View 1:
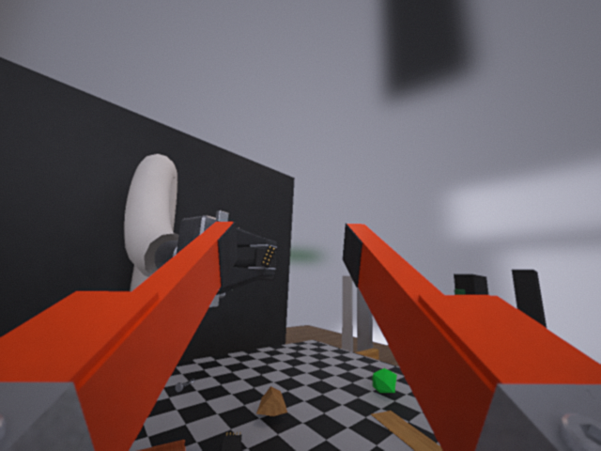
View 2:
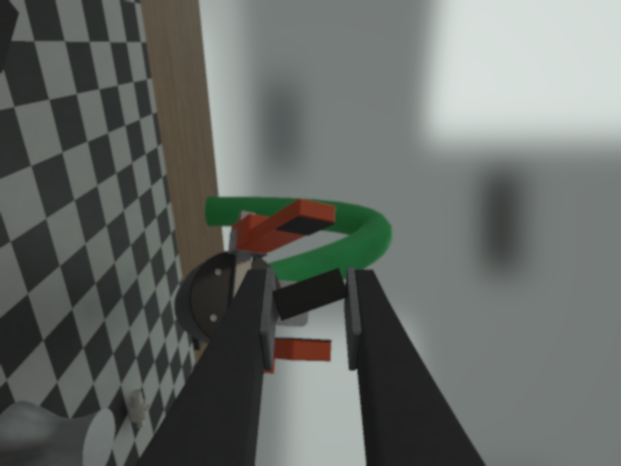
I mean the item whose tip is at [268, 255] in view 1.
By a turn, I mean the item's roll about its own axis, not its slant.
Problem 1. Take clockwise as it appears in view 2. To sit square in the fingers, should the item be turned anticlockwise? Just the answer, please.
no
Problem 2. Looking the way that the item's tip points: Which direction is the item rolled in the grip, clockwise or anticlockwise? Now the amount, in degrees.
19 degrees anticlockwise
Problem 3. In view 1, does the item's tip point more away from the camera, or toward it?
toward
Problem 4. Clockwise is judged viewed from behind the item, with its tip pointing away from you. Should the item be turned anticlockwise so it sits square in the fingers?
no
